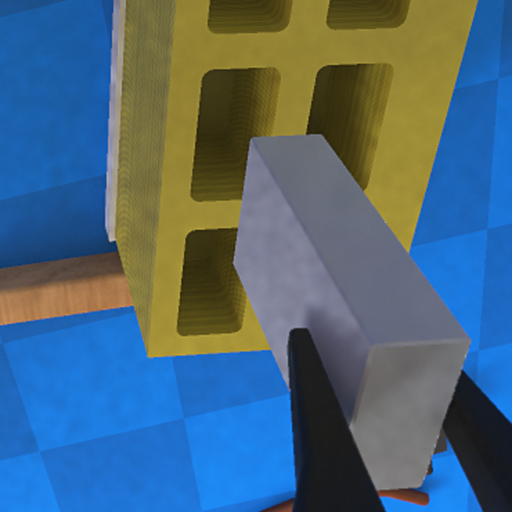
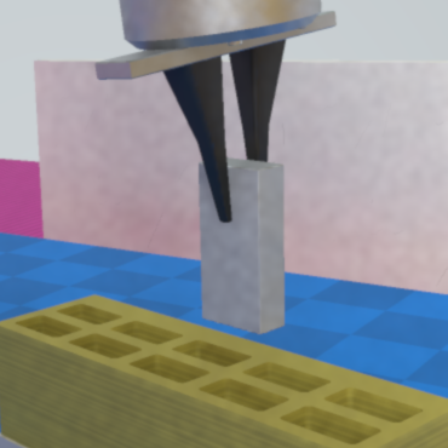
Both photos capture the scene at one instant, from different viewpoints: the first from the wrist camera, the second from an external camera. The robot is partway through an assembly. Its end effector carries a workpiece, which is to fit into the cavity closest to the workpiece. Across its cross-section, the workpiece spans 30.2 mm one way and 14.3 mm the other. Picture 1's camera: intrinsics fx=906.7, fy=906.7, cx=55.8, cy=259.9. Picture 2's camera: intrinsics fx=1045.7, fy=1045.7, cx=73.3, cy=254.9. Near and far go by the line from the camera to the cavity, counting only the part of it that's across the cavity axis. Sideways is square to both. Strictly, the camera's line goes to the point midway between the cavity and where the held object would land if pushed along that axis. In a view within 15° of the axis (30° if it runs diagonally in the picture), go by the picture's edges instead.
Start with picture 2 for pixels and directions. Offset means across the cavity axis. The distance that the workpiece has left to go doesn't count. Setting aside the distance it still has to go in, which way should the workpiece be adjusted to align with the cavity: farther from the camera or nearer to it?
Nearer
